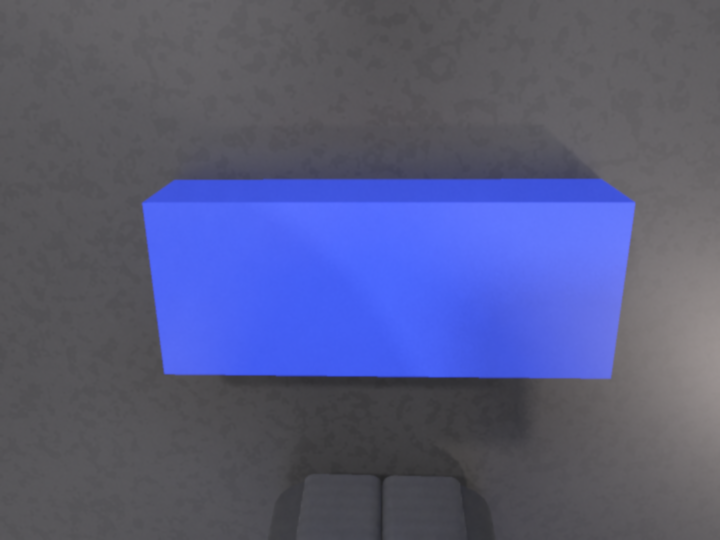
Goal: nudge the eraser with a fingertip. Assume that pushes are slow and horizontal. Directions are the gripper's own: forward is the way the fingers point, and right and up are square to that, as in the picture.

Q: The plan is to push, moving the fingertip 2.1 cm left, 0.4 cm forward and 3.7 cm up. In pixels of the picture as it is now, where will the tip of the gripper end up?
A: (226, 297)

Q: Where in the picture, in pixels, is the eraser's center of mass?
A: (384, 275)

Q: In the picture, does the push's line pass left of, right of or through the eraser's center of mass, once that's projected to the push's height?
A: Left of it

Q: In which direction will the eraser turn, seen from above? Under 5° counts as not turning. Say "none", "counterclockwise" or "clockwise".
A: clockwise
